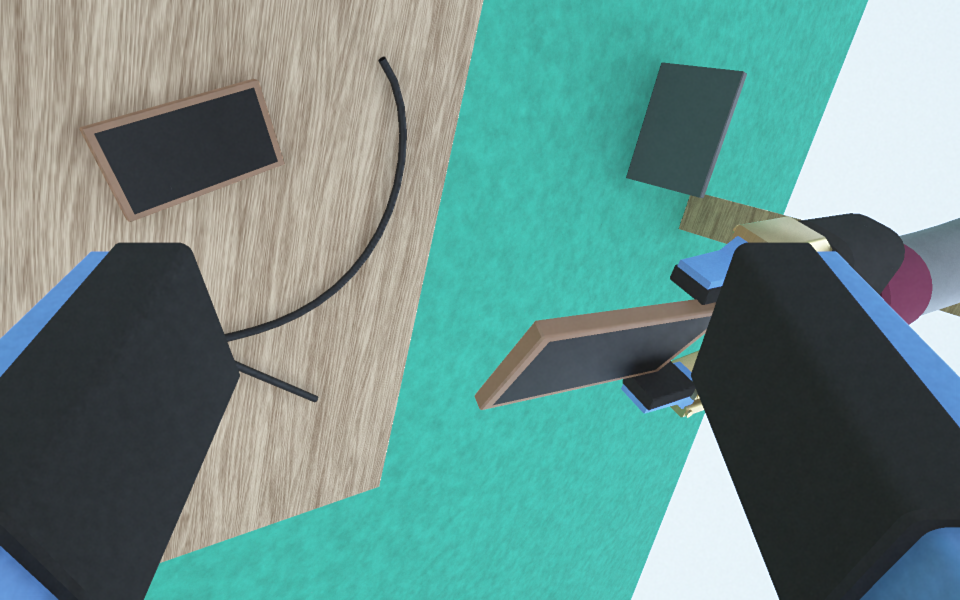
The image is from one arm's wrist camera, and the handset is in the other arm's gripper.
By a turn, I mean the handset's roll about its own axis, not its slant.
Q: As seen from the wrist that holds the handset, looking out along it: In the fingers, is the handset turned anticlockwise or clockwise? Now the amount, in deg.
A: Anticlockwise, 19°

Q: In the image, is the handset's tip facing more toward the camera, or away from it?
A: Toward
